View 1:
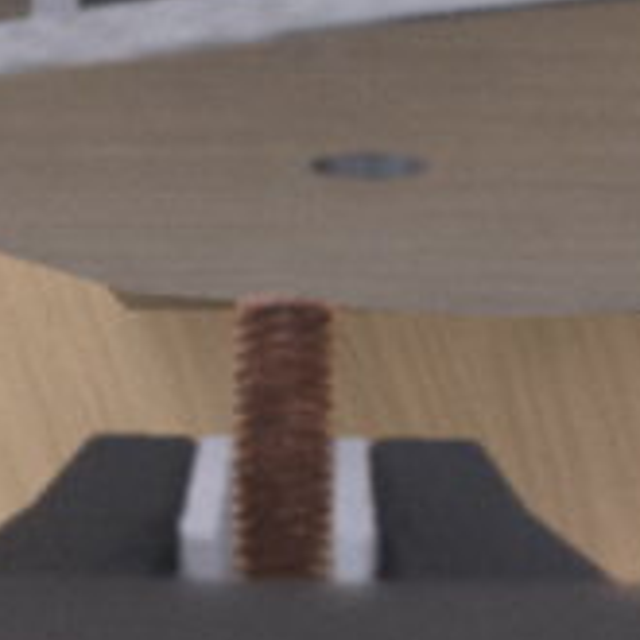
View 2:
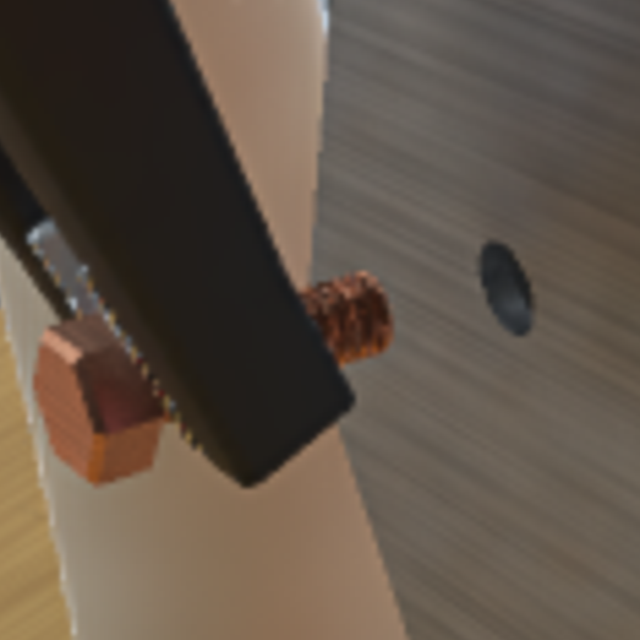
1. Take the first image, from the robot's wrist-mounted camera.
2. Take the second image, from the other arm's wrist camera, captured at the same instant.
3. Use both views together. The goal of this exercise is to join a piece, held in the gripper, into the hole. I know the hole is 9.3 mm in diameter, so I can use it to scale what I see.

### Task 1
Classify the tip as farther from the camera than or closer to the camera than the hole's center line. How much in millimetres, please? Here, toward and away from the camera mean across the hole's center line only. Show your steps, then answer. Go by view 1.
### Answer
View 1: tip at [286, 305], hole at [368, 166]
View 2: tip at [373, 310], hole at [506, 288]
Let g be the gap along the axis, d the offset away from view 1's camera, and s the offset to the right in view 1
s ≈ -6.0 mm
In view 1 it looks 10.4 mm out along the axis: 0.97 g + 0.23 d + 0.01 s = 10.4
In view 2 it looks -2.5 mm across the axis (down is positive): 0.88 d + 0.47 s = -2.5
Solving: g = 10.7 mm, d = 0.4 mm
Answer: Farther, 0.4 mm
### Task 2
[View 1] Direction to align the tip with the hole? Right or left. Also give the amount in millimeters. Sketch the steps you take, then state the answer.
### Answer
Tip at [286, 305], hole at [368, 166]
Gap along the axis ≈ 10.6 mm
Pushed straight in, it lands at [288, 166]
Its miss has a component of 79.8 px left
Scale that way ≈ 13.2 px/mm
Offset = 79.8 / 13.2 = 6.0 mm
Answer: Right, 6.0 mm
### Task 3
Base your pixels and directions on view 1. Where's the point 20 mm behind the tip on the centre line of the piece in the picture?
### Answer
[281, 572]
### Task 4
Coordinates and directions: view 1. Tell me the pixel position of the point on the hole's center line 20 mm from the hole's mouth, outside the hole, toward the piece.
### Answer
[365, 430]
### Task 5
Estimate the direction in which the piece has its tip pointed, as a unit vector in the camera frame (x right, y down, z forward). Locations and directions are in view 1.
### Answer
[0.02, -0.98, 0.18]
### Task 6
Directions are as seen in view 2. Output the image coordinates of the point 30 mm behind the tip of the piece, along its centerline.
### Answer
[67, 408]
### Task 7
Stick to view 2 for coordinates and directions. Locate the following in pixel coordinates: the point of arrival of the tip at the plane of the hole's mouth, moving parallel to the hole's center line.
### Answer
[472, 273]
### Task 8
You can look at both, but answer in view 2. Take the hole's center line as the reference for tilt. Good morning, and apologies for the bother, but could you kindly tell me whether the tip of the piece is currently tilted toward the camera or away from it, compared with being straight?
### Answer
Away
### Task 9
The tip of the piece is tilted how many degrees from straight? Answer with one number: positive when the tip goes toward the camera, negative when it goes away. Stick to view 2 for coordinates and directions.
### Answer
-2°
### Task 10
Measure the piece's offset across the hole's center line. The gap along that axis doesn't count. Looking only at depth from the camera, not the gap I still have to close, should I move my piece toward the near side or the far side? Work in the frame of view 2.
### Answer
Toward the near side.
